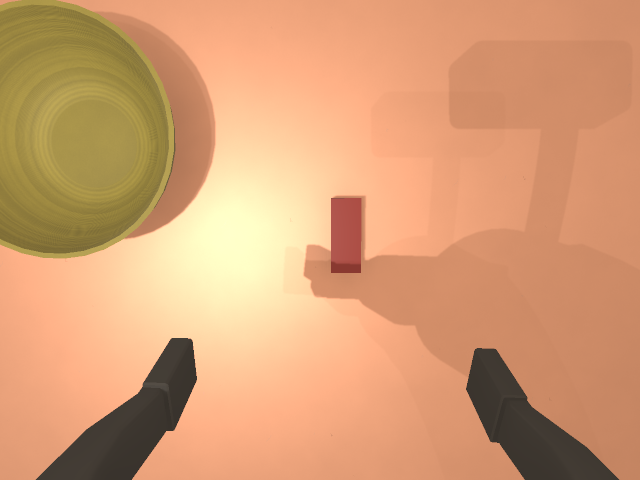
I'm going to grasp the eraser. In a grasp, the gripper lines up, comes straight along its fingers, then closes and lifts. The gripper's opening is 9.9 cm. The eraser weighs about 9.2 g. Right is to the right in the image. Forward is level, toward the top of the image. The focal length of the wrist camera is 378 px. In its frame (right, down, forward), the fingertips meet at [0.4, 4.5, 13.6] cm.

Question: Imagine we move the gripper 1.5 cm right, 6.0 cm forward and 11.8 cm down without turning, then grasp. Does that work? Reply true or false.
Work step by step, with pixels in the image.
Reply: Open fingertips: [275, 194] and [427, 199]
Their height above the table: 1.6 cm
Way in: clear.
Between the pads: nothing. They close 0.3 cm short of it.
Answer: false
